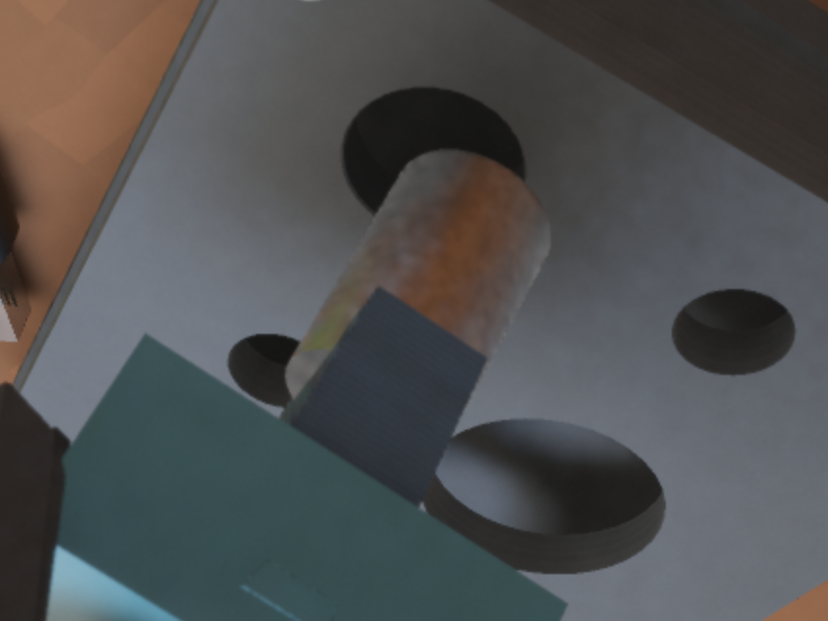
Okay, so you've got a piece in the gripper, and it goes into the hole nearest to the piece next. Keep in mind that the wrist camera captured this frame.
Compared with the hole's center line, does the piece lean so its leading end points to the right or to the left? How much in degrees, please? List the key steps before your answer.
Leading end at [476, 210]
30 mm back along its center line: [336, 459]
If it were straight, that would be at [422, 453]
The difference has a component of 82.8 px to the left
At about 11.54 px/mm, that's 82.8 / 11.54 = 7.2 mm
Its rear end leans asin(7.2 / 30) = 14° that way, so its leading end points to the right
Final answer: 14° right

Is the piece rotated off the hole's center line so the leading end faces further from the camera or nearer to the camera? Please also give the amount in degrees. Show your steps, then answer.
If it were straight, the piece would be seen about 42° from end-on
It's seen about 53° from end-on
Its rear end leans 53 - 42 = 11° further from the camera, so its leading end points nearer to the camera
Final answer: 11° nearer

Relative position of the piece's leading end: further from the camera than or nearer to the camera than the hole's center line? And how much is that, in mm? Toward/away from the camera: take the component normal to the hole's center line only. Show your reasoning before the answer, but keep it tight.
Leading end at [476, 210], hole at [432, 166]
Gap along the axis ≈ 8.1 mm
Pushed straight in, it lands at [488, 153]
Its miss has a component of 25.2 px nearer to the camera
Scale that way ≈ 8.21 px/mm
Offset = 25.2 / 8.21 = 3.1 mm
Final answer: 3.1 mm nearer

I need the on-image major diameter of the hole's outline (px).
182

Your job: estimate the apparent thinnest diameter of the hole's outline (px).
145

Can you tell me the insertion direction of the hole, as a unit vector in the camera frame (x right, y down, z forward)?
[0.21, -0.84, 0.50]

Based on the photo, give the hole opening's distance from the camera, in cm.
16.1 cm

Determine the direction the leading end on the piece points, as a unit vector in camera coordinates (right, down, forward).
[0.45, -0.83, 0.32]

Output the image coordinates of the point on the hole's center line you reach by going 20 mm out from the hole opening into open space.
[396, 311]
